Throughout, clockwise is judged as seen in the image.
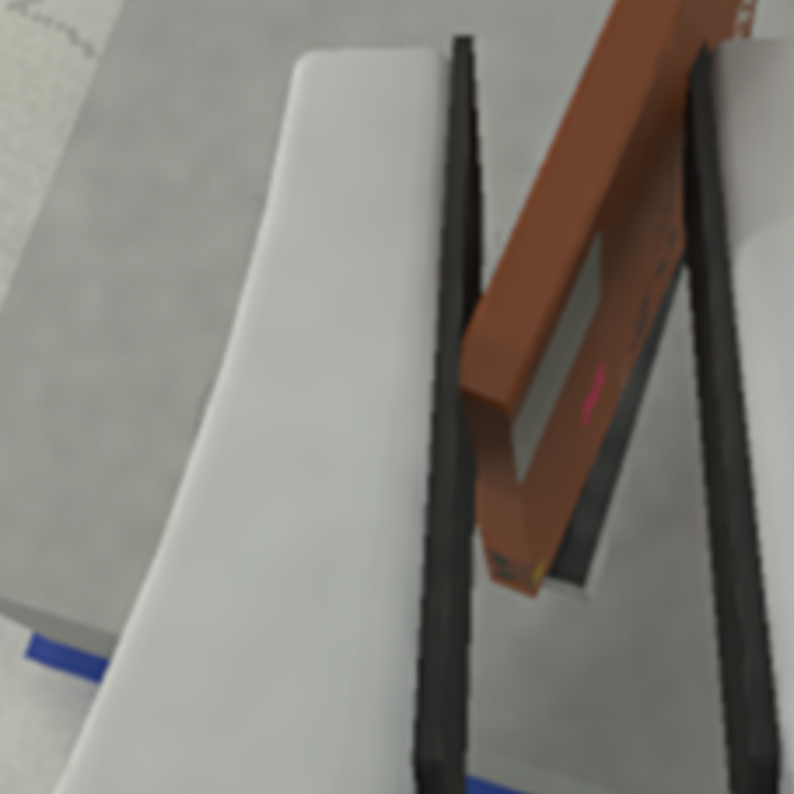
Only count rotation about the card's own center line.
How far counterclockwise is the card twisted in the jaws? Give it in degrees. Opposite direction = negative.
-24
